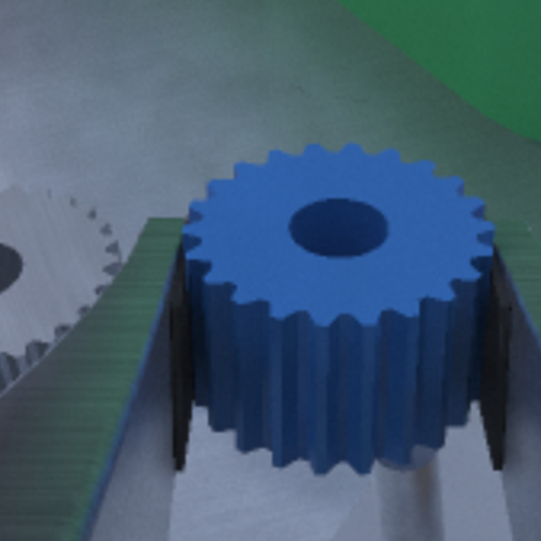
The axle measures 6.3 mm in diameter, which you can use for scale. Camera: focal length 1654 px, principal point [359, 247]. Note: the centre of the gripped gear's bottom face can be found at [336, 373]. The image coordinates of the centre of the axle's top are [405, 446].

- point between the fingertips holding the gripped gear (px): [335, 288]
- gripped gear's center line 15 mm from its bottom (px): [338, 236]
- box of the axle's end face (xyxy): [371, 422, 438, 471]
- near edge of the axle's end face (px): [408, 471]
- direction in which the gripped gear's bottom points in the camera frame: [-0.02, 0.80, 0.60]
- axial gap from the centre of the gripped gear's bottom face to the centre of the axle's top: 10.7 mm
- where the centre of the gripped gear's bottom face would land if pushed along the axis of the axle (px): [346, 455]
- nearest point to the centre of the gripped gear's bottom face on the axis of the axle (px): [397, 363]
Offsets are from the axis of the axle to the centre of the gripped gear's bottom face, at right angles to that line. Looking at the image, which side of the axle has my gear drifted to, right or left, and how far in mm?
Left, 5.5 mm
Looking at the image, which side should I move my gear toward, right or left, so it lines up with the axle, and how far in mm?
Right, 5.5 mm
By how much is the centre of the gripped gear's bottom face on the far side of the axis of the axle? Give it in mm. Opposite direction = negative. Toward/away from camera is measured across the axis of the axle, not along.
-0.4
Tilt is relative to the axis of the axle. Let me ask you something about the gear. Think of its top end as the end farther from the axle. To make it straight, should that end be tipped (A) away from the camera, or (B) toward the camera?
B
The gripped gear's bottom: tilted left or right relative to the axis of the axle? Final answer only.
left
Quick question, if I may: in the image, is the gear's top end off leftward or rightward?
It is off 6° rightward.
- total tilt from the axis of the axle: 7°
